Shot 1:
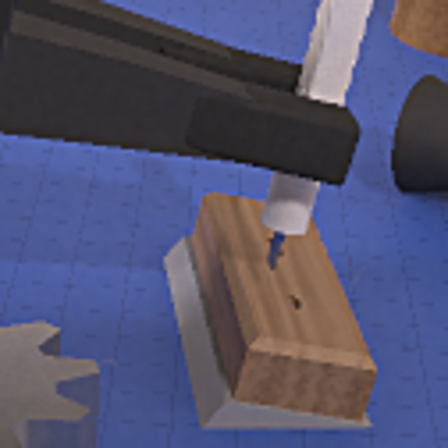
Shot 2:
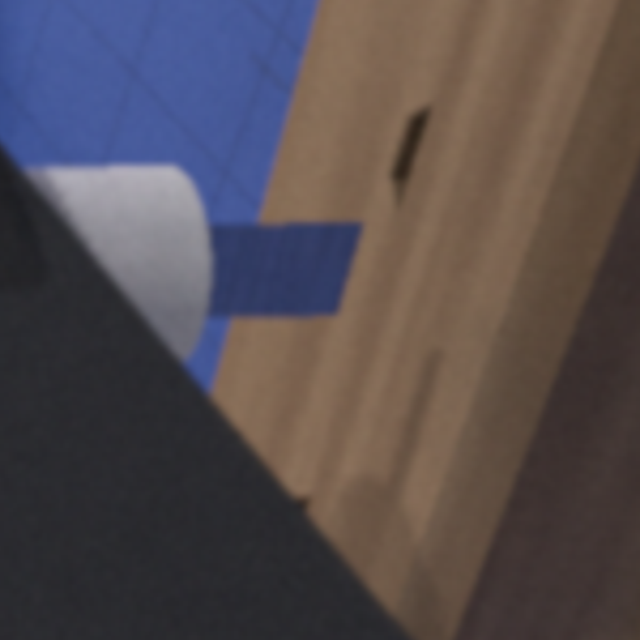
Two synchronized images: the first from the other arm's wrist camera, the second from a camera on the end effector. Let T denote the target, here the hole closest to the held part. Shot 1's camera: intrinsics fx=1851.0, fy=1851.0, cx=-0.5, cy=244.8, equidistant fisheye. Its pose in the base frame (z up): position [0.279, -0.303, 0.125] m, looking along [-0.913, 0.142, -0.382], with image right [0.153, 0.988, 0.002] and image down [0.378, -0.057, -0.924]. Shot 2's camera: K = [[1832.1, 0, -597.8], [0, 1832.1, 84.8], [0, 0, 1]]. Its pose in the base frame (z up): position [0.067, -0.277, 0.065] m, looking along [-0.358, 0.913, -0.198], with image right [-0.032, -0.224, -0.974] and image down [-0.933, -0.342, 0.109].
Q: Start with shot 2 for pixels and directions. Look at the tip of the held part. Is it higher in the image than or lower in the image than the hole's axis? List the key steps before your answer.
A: Leading end at [346, 263], hole at [405, 154]
Gap along the axis ≈ 4.3 mm
Pushed straight in, it lands at [457, 261]
Its miss has a component of 107.8 px down in the image
Scale that way ≈ 25.92 px/mm
Offset = 107.8 / 25.92 = 4.2 mm
So: lower
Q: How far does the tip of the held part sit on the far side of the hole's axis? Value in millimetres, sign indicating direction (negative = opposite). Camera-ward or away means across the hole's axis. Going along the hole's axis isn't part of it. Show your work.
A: Shot 2: leading end at [346, 263], hole at [405, 154]
Shot 1: leading end at [271, 265], hole at [296, 301]
Let g be the gap along the axis, d the offset away from shot 2's camera, and s the offset downward in shot 2
s ≈ 4.2 mm
In shot 2 it looks 2.1 mm out along the axis: 0.86 g + 0.51 d - 0.01 s = 2.1
In shot 1 it looks -5.1 mm across the axis (right is positive): 0.66 d - 0.75 s = -5.1
Solving: g = 4.2 mm, d = -3.0 mm
So: -3.0
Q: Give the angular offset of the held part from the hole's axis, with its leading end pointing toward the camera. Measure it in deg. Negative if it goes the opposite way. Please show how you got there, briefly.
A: Leading end at [346, 263]
10 mm back along its center line: [82, 268]
If it were straight, that would be at [84, 268]
The difference has a component of 2.7 px away from the camera
At about 10.68 px/mm, that's 2.7 / 10.68 = 0.3 mm
Its back end leans asin(0.3 / 10) = 2° that way, so its leading end points toward the camera
So: 2
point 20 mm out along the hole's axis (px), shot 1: [330, 179]
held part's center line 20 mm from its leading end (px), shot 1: [306, 142]
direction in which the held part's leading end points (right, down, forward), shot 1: [-0.21, 0.91, 0.36]
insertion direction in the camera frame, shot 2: [1.00, -0.02, 0.03]
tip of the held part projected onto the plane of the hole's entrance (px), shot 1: [264, 291]
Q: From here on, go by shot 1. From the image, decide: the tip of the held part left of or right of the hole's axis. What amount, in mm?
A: left, 5.1 mm
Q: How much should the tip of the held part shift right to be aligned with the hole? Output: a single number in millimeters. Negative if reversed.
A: 5.1
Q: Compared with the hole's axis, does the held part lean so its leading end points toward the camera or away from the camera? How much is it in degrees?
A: toward, 1°
